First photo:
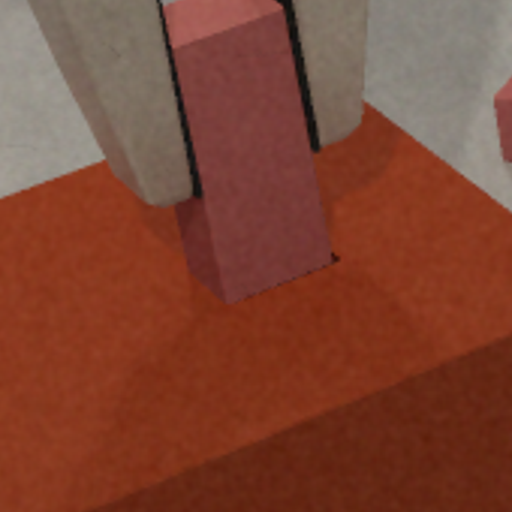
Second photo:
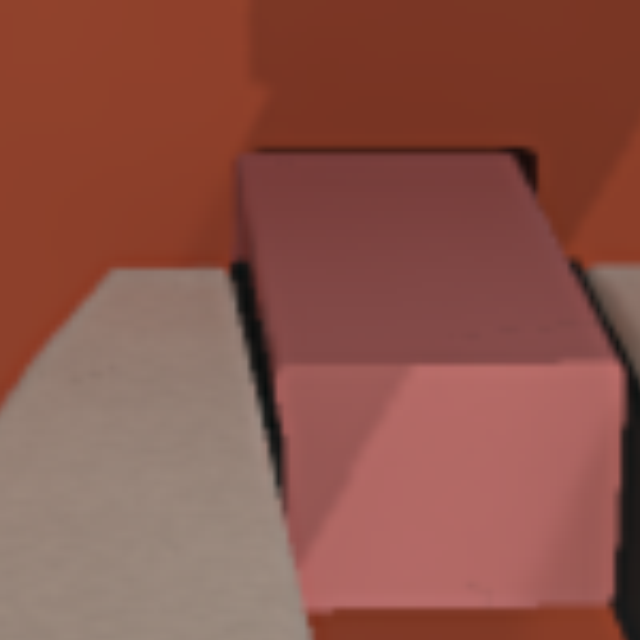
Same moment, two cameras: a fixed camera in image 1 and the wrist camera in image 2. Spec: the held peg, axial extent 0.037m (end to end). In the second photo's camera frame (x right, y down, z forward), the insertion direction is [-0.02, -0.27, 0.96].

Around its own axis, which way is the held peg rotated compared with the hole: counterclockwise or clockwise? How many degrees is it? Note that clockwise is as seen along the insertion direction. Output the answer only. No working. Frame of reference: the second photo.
counterclockwise, 0.5°
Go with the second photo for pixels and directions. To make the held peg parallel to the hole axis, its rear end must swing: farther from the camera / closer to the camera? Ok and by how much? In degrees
0.0°
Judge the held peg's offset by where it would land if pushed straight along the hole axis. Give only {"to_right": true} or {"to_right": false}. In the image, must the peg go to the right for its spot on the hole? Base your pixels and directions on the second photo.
{"to_right": true}
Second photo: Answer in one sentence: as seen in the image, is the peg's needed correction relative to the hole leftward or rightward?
Its needed correction is rightward.
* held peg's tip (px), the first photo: (260, 266)
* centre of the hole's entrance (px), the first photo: (267, 263)
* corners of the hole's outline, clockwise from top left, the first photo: (192, 267), (301, 225), (342, 260), (232, 303)
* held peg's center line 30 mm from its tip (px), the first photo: (218, 65)
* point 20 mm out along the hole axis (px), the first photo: (240, 131)
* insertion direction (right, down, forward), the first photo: [0.09, 0.80, 0.59]
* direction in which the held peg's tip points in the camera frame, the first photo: [0.09, 0.80, 0.59]
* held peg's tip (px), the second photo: (373, 256)
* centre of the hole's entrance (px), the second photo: (391, 252)
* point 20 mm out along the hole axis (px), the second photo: (430, 363)
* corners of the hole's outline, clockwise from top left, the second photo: (250, 147), (538, 148), (529, 354), (246, 354)
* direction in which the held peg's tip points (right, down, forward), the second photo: [-0.02, -0.27, 0.96]
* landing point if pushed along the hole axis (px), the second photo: (372, 255)
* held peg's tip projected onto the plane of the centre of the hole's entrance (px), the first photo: (260, 267)
